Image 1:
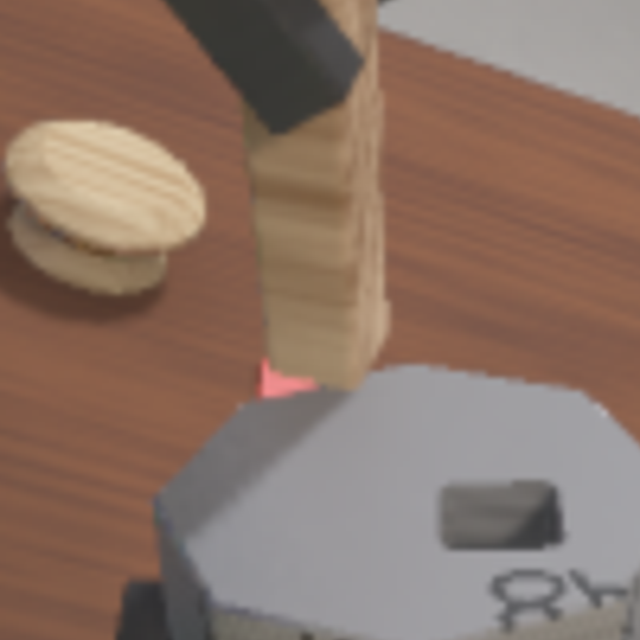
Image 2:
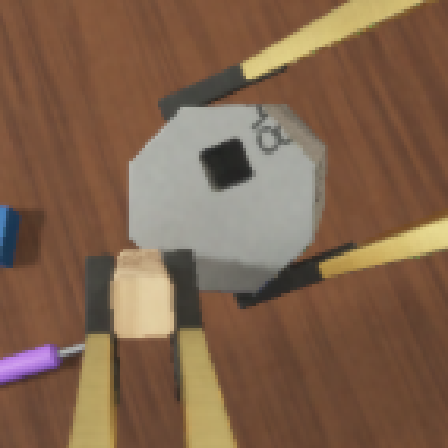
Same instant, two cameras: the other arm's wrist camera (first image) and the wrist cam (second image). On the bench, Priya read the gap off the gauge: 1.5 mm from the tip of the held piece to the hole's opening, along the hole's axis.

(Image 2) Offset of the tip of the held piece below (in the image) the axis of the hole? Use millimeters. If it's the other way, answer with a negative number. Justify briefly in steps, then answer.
Leading end at (140, 270), hole at (226, 165)
Gap along the axis ≈ 1.5 mm
Pushed straight in, it lands at (141, 268)
Its miss has a component of 107.0 px toward the bottom of the picture
Scale that way ≈ 4.8 px/mm
Offset = 107.0 / 4.8 = 22.3 mm
=> +22.3
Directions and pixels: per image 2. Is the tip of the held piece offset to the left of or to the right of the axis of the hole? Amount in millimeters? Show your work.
Leading end at (140, 270), hole at (226, 165)
Gap along the axis ≈ 1.5 mm
Pushed straight in, it lands at (141, 268)
Its miss has a component of 81.0 px to the left
Scale that way ≈ 4.78 px/mm
Offset = 81.0 / 4.78 = 16.9 mm
=> 16.9 mm left
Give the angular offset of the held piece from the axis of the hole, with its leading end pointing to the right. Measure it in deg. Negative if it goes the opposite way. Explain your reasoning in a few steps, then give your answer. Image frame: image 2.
Leading end at (140, 270)
50 mm back along its center line: (142, 300)
If it were straight, that would be at (63, 332)
The difference has a component of 75.4 px to the right
At about 6.25 px/mm, that's 75.4 / 6.25 = 12.1 mm
Its tail end leans asin(12.1 / 50) = 14° that way, so its leading end points to the left
=> -14
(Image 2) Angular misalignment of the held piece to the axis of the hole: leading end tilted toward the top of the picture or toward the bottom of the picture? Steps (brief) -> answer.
Leading end at (140, 270)
50 mm back along its center line: (142, 300)
If it were straight, that would be at (63, 332)
The difference has a component of 35.4 px toward the top of the picture
At about 6.27 px/mm, that's 35.4 / 6.27 = 5.6 mm
Its tail end leans asin(5.6 / 50) = 6° that way, so its leading end points toward the bottom of the picture
=> Down
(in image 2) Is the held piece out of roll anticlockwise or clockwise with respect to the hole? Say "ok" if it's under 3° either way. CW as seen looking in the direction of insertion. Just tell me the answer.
Clockwise
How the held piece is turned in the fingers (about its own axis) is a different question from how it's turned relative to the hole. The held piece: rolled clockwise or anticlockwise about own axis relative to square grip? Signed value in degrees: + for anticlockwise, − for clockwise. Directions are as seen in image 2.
0
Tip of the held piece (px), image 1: (327, 348)
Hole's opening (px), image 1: (500, 515)
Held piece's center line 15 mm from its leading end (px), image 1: (318, 209)
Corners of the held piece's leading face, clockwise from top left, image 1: (298, 307), (389, 325), (358, 392), (264, 372)
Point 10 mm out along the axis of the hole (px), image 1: (501, 397)
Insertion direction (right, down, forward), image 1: [0.07, 0.79, 0.60]
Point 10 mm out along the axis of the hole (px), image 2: (218, 169)
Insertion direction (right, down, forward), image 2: [0.31, -0.23, 0.92]
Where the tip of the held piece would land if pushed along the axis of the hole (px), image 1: (328, 363)
